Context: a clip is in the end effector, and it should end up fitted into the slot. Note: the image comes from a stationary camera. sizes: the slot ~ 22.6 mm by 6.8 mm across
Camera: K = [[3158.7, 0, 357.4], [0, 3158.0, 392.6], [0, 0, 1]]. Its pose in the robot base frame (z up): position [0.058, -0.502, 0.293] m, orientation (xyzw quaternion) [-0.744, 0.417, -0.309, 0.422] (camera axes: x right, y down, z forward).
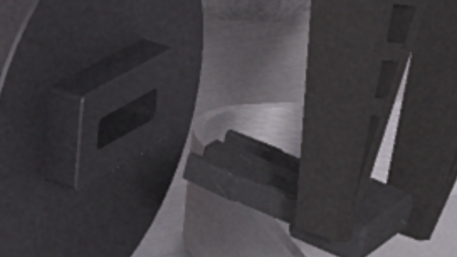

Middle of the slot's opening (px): x=127, y=118
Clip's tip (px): x=206, y=153
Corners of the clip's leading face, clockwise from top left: x=188, y=154, x=231, y=128, x=225, y=152, x=182, y=178
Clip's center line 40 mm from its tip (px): x=385, y=229
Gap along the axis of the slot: 18.5 mm
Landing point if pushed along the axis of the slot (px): x=127, y=128
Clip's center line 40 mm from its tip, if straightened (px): x=385, y=209

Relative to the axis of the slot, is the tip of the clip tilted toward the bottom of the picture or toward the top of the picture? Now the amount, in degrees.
Up, 5°

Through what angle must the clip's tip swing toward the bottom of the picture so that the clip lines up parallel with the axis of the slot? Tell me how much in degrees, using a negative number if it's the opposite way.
5

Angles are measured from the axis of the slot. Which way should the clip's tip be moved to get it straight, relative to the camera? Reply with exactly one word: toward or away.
away

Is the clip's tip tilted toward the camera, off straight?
Yes.

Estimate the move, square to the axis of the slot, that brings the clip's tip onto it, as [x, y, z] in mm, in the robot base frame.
[-0.1, 0.0, 2.2]

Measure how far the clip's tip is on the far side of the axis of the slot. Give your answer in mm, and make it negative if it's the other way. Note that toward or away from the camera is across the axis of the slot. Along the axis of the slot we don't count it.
1.0

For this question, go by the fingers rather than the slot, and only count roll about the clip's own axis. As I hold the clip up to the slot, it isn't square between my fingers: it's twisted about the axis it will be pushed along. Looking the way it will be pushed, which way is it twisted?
Counterclockwise

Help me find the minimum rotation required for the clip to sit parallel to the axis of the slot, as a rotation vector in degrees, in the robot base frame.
[-7, 0, -3]
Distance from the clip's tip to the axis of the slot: 2.2 mm
